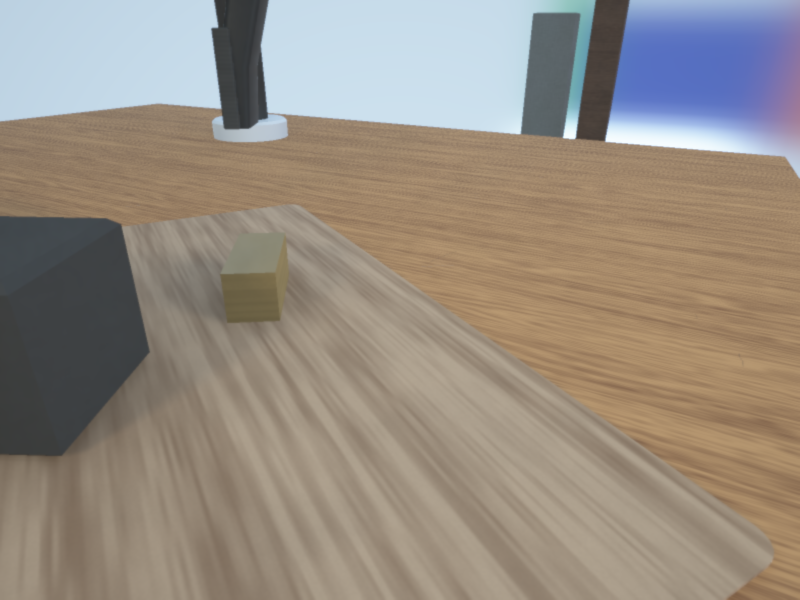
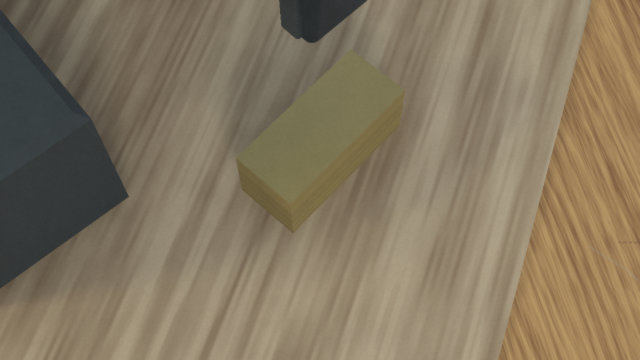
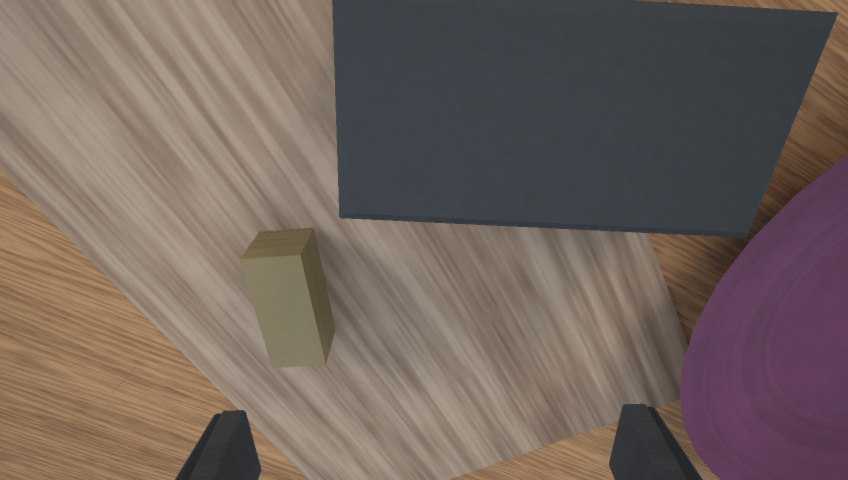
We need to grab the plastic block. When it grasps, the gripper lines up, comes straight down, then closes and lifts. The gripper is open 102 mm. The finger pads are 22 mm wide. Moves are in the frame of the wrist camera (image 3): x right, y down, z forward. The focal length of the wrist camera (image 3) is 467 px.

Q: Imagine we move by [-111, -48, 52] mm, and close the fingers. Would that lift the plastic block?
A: No.

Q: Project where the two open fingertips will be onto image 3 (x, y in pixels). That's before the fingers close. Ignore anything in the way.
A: [23, 264] and [279, 259]

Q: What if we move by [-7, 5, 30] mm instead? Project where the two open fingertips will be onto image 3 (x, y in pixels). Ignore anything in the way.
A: [266, 416] and [559, 412]

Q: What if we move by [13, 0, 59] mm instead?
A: [339, 379] and [588, 374]
